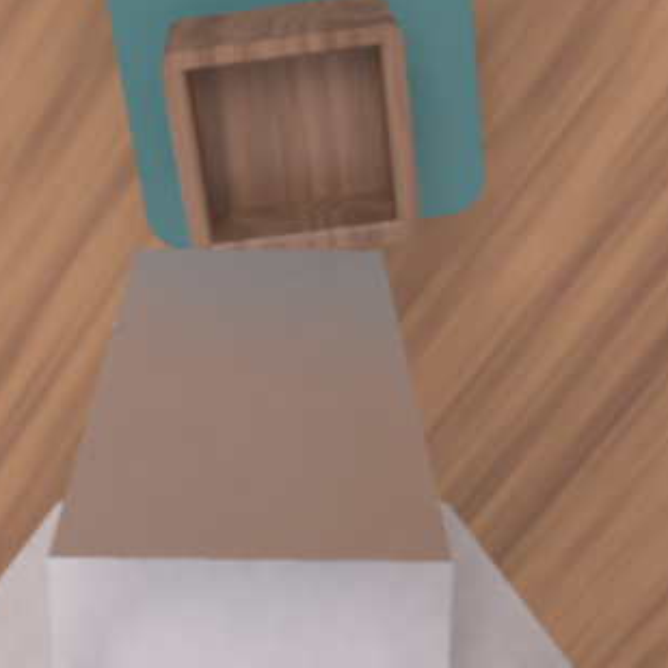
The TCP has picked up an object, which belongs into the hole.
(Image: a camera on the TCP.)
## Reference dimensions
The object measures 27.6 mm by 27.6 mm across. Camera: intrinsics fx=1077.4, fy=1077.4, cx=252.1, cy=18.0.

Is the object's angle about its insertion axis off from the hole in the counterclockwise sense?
No.
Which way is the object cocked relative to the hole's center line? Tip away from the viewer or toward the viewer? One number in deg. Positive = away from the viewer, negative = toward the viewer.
5
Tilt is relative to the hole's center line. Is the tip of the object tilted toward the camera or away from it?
away
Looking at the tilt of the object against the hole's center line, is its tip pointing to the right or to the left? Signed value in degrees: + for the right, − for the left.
2
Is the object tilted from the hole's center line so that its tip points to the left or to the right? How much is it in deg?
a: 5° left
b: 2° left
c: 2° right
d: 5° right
c
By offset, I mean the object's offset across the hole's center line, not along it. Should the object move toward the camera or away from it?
toward
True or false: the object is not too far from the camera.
False
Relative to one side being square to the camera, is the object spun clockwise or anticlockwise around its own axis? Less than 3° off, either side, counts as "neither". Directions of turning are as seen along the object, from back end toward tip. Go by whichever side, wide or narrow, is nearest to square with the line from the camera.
neither
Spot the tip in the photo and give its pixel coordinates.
[257, 360]
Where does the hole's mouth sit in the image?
[294, 149]
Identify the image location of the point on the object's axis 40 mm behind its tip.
[251, 630]
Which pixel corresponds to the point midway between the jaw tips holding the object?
[252, 514]
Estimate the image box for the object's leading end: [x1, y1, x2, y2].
[135, 248, 380, 467]
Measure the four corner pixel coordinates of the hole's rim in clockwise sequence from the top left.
[184, 73], [380, 47], [398, 222], [212, 246]
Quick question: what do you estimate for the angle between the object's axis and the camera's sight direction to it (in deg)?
30°
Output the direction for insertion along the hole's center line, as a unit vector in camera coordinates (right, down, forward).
[-0.02, -0.31, 0.95]
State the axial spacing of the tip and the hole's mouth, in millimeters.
40.5 mm
